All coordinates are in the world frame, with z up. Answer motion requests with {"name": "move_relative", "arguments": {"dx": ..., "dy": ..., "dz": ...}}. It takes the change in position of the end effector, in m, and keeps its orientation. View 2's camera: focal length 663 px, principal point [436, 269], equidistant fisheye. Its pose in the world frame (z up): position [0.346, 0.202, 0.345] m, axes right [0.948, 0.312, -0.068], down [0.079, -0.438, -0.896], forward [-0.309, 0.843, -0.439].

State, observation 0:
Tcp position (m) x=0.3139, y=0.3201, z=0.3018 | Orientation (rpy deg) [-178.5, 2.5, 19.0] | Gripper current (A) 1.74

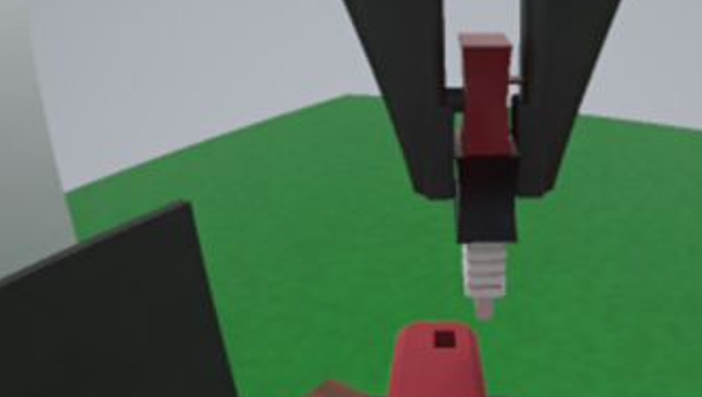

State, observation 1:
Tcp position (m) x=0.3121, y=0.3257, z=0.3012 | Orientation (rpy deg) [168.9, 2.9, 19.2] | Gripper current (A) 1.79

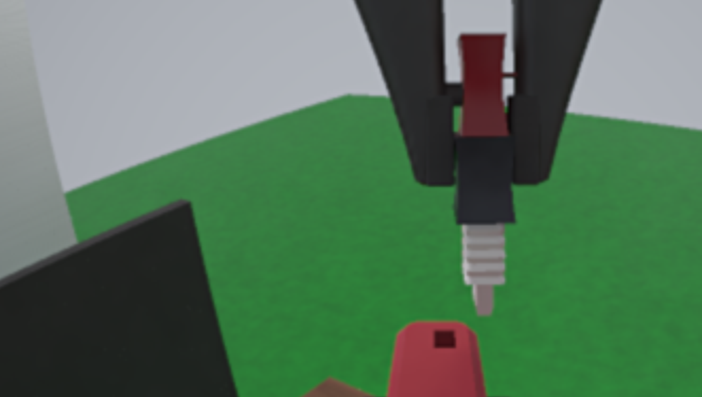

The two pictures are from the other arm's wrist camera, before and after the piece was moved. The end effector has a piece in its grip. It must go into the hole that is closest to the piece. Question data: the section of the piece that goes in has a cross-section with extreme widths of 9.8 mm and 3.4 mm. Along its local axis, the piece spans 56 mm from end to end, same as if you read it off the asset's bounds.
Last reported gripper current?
1.79 A

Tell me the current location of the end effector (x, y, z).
x=0.3121, y=0.3257, z=0.3012

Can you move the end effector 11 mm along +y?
{"name": "move_relative", "arguments": {"dx": 0.0000, "dy": 0.0110, "dz": 0.0000}}
